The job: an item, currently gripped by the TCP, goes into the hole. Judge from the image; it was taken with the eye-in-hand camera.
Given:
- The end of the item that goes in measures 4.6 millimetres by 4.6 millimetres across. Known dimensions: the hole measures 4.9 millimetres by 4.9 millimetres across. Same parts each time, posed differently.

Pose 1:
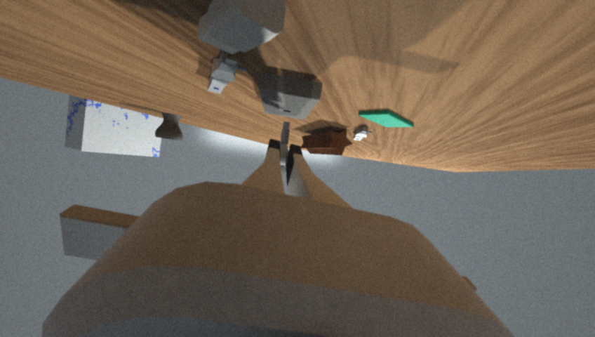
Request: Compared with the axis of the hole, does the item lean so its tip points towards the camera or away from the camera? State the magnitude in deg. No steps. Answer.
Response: 0°
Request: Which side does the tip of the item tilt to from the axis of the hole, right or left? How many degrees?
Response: Left, 1°
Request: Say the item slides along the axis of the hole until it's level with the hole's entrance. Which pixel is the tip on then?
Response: (288, 112)

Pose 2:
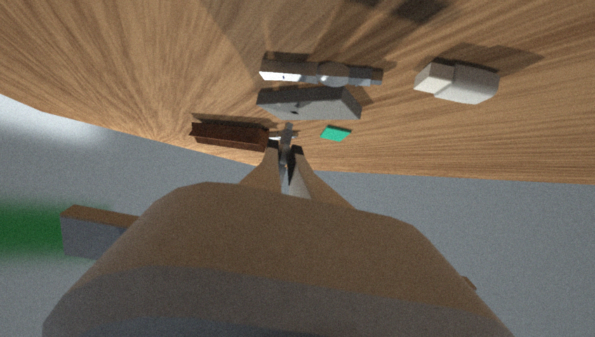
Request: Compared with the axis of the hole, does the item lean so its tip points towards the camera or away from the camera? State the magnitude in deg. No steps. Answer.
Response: 0°
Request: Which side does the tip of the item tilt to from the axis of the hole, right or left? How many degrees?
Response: 0°
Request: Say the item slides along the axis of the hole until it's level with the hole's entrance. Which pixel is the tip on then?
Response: (291, 111)

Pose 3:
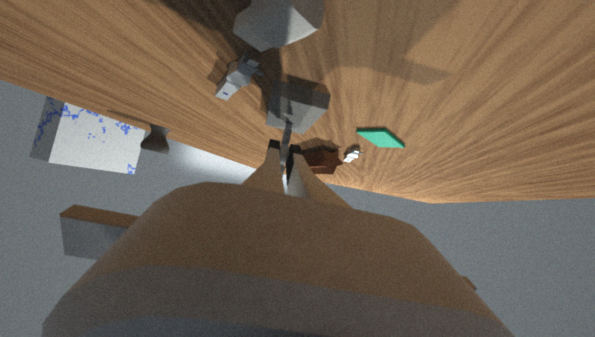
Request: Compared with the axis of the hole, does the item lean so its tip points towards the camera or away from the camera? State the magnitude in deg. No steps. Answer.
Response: 0°
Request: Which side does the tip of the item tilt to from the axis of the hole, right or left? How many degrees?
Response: 0°
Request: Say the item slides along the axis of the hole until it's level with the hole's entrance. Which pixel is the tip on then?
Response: (289, 123)

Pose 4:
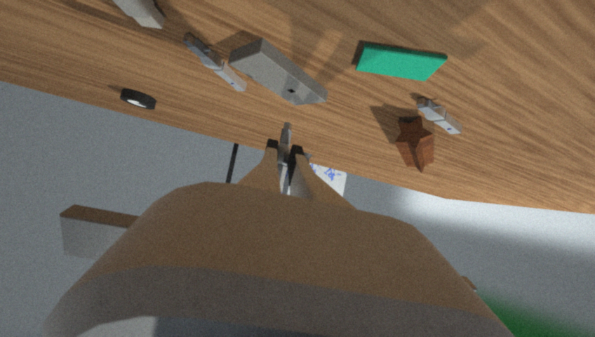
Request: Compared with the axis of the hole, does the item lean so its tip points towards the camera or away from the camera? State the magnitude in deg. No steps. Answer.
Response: Away, 1°
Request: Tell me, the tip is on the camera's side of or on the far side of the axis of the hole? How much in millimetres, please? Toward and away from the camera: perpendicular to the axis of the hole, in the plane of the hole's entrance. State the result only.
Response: Camera's side, 1.1 mm
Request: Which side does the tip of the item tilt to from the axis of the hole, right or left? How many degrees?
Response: Left, 2°
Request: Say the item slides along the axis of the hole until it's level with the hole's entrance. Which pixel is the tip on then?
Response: (294, 91)

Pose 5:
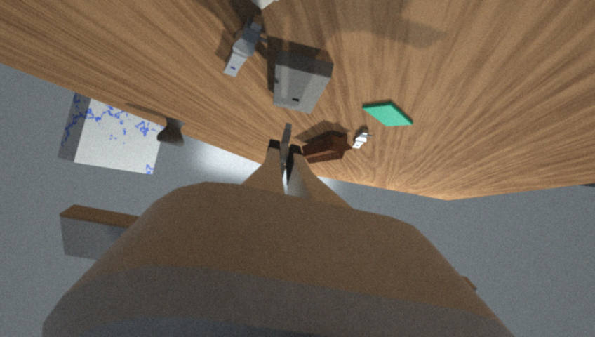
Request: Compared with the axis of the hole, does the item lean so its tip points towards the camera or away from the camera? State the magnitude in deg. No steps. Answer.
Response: Away, 8°
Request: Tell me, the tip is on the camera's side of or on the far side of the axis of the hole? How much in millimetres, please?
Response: Far side, 0.3 mm
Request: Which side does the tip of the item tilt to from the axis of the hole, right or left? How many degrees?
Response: Left, 1°
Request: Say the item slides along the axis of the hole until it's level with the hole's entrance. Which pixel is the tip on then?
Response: (294, 99)

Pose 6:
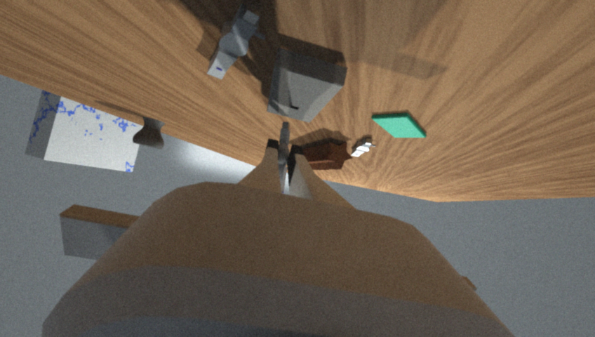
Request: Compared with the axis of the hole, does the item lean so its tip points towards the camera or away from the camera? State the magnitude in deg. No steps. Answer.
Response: 0°
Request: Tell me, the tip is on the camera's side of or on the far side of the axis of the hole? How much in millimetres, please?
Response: Far side, 26.3 mm
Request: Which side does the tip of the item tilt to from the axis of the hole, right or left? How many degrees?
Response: Left, 6°
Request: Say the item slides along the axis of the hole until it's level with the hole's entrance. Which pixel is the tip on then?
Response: (287, 117)

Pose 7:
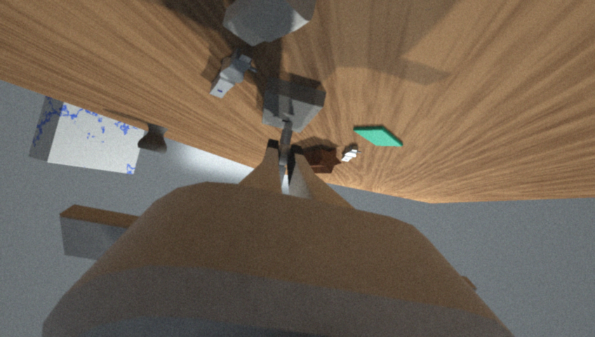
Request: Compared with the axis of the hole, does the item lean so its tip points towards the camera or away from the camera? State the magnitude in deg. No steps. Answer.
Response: Towards, 5°
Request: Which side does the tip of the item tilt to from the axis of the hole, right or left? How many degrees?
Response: Left, 1°
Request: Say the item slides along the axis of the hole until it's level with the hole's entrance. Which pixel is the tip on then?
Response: (289, 122)

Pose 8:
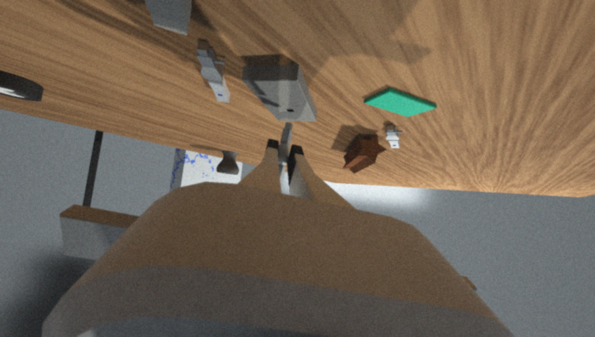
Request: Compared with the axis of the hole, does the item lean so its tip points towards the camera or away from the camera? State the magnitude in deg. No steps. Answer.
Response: Towards, 1°
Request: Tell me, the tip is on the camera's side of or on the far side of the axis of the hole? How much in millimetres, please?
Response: Far side, 1.5 mm
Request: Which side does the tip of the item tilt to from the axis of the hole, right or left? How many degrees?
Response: Right, 6°
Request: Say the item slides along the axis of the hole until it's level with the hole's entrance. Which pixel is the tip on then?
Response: (290, 111)
